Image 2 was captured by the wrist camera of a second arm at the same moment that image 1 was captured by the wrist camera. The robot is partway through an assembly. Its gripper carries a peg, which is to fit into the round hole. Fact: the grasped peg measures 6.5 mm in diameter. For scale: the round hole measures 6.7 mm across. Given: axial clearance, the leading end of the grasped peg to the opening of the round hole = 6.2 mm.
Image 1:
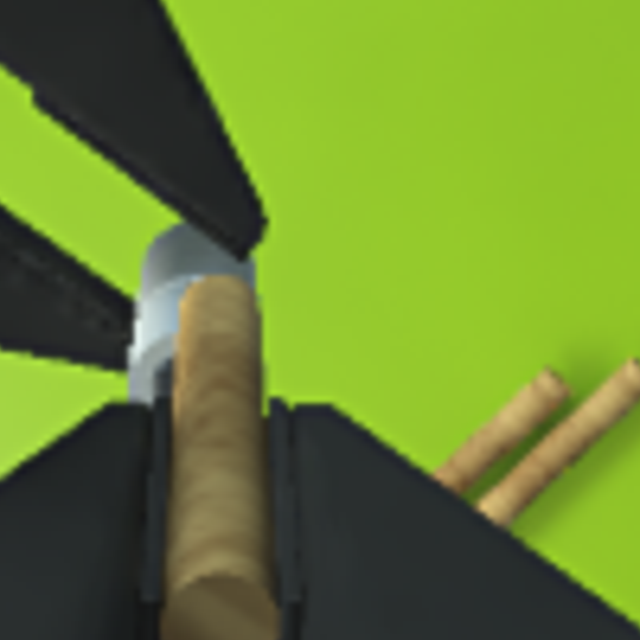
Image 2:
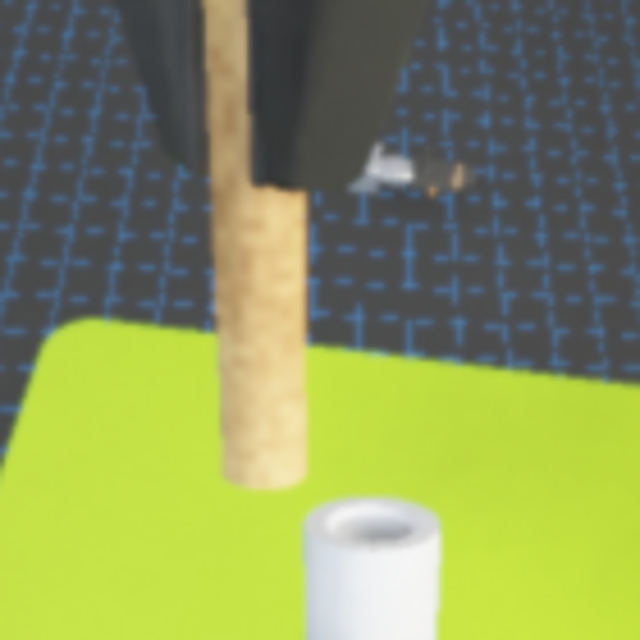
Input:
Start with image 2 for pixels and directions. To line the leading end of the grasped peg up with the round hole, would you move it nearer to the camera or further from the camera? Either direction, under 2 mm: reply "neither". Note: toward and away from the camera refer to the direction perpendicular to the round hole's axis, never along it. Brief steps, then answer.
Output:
Image 2: tip at (263, 473), round hole at (372, 523)
Image 1: tip at (219, 312), round hole at (195, 391)
Let g be the gap along the axis, d the offset away from image 2's camera, and s the offset to the right in image 2
s ≈ -8.9 mm
In image 2 it looks 3.7 mm out along the axis: 0.92 g + 0.4 d + 0.02 s = 3.7
In image 1 it looks 1.7 mm across the axis (right is positive): 0.8 d - 0.6 s = 1.7
Solving: g = 6.2 mm, d = -4.5 mm
Answer: further

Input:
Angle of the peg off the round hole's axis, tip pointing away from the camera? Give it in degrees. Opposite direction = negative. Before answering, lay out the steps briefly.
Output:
If it were straight, the peg would be seen about 69° from end-on
It's seen about 69° from end-on
Its rear end leans 69 - 69 = 0°
Answer: 0
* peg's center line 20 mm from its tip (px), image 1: (219, 421)
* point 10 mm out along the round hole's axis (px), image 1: (194, 443)
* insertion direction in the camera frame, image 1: [-0.05, -0.34, 0.94]
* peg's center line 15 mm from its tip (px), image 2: (259, 282)
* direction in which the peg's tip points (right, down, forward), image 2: [-0.05, 0.89, 0.45]
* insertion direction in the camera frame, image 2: [-0.05, 0.89, 0.45]
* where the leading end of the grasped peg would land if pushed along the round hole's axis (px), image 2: (265, 545)
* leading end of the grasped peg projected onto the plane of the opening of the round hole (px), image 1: (219, 284)
